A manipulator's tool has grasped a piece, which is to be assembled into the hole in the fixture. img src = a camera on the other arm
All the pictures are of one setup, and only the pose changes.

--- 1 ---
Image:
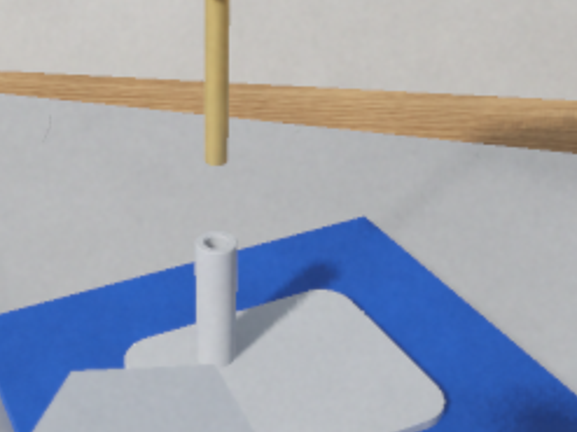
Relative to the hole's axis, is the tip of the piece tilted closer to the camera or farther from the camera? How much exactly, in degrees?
0°

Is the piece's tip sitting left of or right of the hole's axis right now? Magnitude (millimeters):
0.0 mm

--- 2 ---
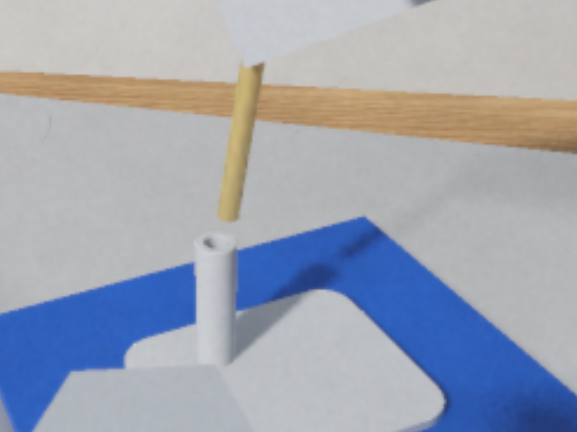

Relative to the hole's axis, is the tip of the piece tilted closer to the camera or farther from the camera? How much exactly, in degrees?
Farther, 2°

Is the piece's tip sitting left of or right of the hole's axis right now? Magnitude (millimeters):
Right, 3.3 mm

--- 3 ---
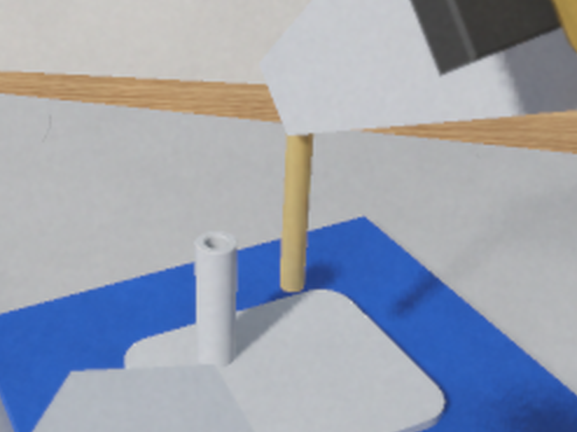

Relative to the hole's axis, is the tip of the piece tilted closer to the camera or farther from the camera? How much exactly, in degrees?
Farther, 4°

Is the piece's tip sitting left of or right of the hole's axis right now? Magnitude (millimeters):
Right, 21.2 mm
